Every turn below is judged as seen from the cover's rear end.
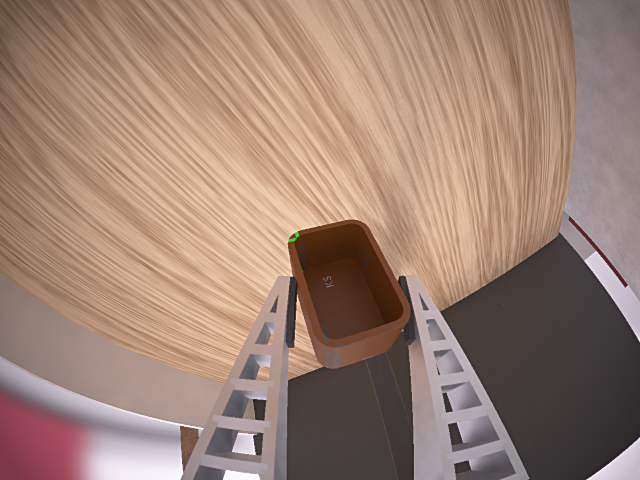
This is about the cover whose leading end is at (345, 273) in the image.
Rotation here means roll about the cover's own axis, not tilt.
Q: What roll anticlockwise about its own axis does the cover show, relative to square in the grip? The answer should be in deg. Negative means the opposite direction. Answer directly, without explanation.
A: -17
